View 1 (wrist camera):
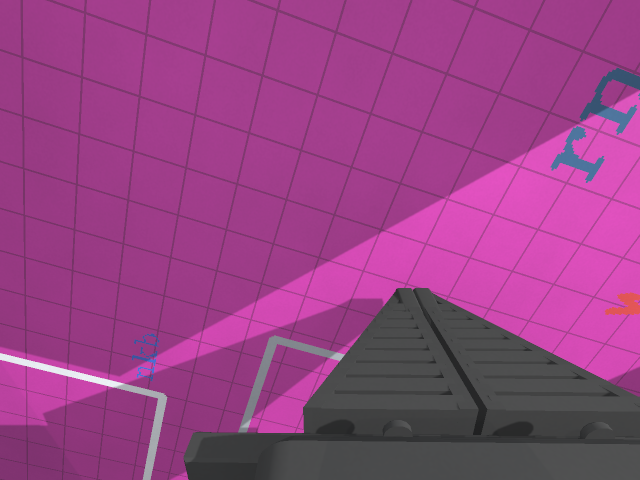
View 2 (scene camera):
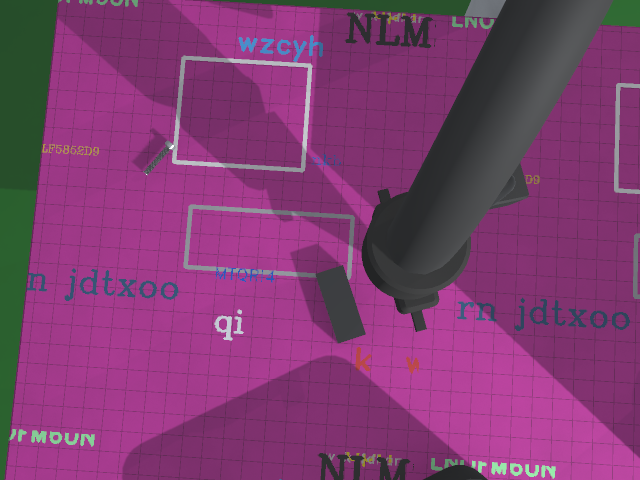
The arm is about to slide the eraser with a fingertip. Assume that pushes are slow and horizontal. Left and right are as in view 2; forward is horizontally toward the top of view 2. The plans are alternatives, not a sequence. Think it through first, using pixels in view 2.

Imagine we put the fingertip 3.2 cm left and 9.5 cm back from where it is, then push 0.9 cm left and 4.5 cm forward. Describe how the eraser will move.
Center of mass: (340, 304)
Path: (356, 383) to (345, 327)
The line of the push goes through the center of mass.
That leaves almost no lever to turn it.
Answer: It slides along with almost no turn.

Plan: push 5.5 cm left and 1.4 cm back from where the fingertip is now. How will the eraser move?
Center of mass: (340, 304)
Path: (395, 266) to (328, 283)
Looking along the push, its line passes 1.9 cm right of the center of mass.
Pushing on the right turns it counterclockwise.
Answer: It slides, and turns counterclockwise by about 35° (seen from above).

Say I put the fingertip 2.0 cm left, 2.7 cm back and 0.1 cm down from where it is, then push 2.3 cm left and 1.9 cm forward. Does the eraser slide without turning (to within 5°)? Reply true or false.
Center of mass: (340, 304)
Path: (370, 298) to (343, 275)
Looking along the push, its line passes 1.9 cm right of the center of mass.
Pushing on the right turns it counterclockwise.
Answer: false
